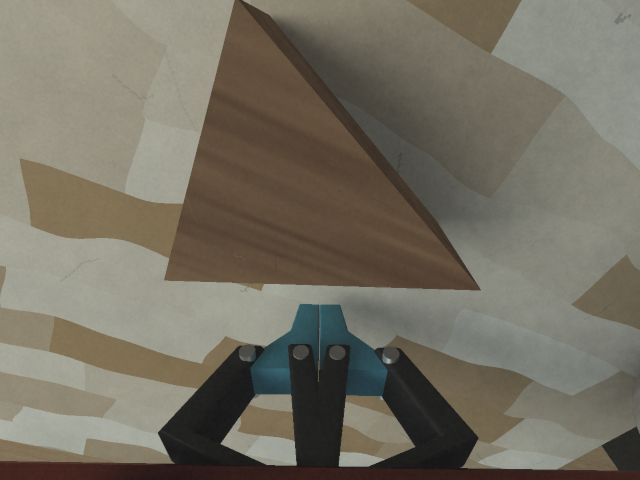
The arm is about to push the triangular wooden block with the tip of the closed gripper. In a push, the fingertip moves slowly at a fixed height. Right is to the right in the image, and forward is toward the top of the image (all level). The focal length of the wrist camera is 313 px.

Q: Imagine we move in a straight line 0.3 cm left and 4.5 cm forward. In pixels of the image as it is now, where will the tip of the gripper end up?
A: (309, 200)

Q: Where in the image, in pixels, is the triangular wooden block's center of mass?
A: (306, 186)

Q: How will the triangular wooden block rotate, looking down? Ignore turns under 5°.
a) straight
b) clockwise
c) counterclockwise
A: a

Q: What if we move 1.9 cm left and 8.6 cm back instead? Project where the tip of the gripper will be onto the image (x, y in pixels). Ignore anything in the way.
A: (280, 439)

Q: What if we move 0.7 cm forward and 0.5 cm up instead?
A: (319, 314)
